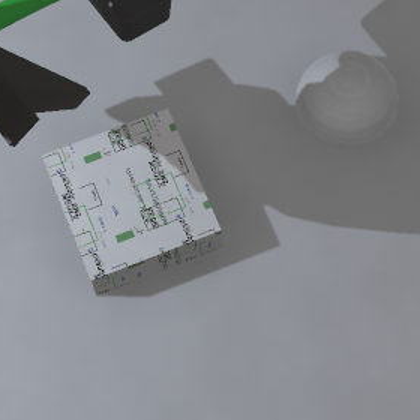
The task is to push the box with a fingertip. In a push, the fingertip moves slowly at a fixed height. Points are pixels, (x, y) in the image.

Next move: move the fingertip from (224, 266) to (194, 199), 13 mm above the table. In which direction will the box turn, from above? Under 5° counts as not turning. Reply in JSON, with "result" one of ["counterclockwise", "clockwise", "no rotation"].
{"result": "counterclockwise"}
